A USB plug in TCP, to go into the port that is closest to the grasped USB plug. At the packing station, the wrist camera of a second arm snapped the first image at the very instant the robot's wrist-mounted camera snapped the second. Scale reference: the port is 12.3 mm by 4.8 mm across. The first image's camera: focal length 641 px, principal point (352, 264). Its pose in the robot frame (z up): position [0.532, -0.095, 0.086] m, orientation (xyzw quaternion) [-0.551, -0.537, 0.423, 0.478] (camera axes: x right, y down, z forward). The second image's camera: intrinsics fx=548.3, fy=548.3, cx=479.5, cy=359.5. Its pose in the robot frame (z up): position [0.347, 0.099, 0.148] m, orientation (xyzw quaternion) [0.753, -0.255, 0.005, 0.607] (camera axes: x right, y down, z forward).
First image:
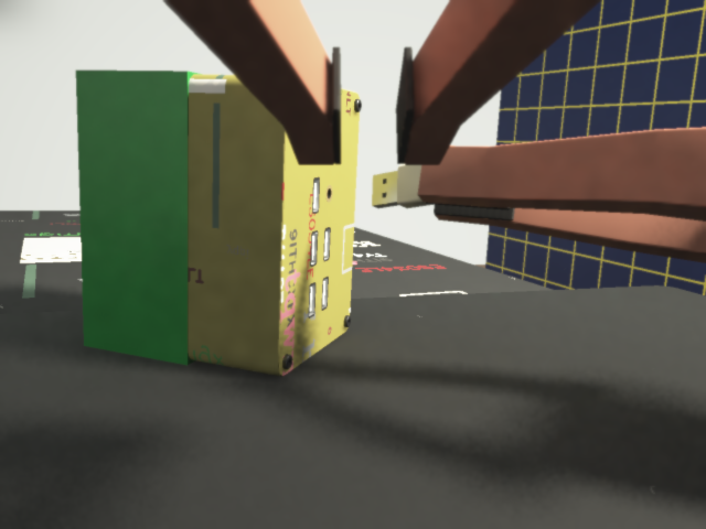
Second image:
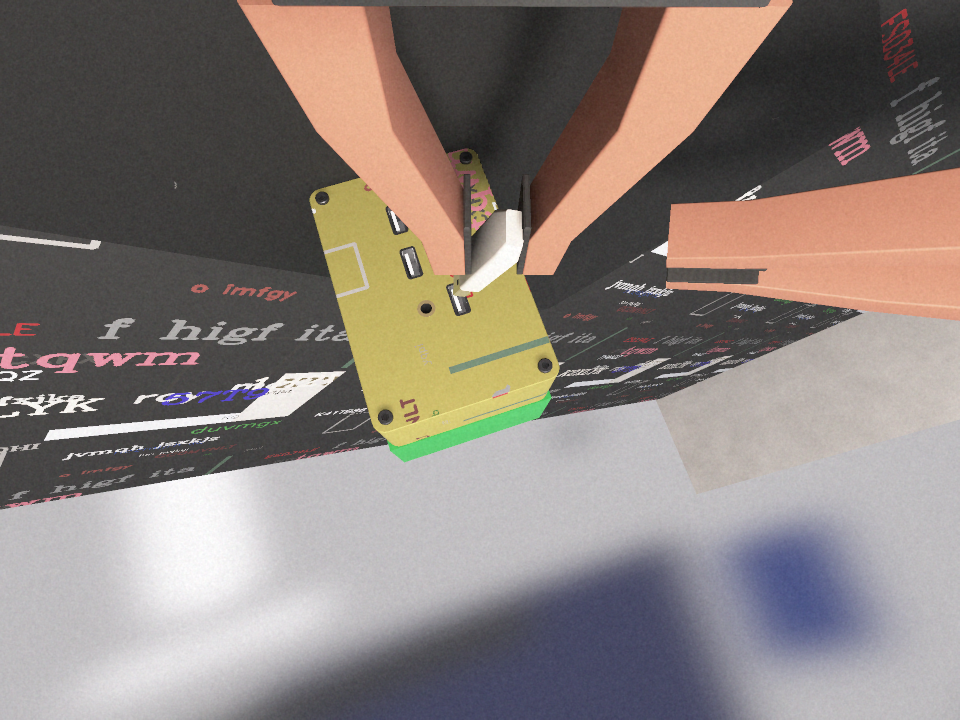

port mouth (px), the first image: (316, 195)
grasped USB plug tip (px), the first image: (375, 192)
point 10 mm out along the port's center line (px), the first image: (340, 197)
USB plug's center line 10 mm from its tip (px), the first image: (397, 188)
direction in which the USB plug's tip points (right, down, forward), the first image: [-0.80, 0.08, 0.60]
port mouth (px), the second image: (458, 298)
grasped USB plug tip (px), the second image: (459, 279)
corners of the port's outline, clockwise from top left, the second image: (447, 286), (459, 283), (469, 310), (457, 314)
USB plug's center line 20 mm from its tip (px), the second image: (478, 262)
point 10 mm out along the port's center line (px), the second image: (457, 288)
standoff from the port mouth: 23.9 mm
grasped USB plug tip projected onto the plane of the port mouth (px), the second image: (461, 305)
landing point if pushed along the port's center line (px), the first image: (316, 187)
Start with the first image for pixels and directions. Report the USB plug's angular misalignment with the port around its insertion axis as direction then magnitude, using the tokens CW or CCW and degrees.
CW 18
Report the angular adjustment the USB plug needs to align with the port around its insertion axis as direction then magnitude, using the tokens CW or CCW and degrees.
CCW 18
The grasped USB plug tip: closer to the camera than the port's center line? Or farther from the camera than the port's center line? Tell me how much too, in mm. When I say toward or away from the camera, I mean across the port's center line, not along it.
0.4 mm closer
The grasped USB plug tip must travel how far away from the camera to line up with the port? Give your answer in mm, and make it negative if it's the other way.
0.4
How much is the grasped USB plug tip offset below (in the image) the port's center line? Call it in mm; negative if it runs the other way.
-3.0
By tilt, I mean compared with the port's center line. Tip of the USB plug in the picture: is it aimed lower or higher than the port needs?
lower
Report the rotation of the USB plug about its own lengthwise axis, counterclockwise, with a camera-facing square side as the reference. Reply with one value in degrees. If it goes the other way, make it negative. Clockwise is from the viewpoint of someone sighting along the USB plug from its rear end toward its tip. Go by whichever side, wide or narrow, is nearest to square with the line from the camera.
-20
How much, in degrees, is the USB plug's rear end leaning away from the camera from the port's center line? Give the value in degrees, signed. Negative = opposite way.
-17
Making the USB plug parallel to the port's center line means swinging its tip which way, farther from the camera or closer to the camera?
closer
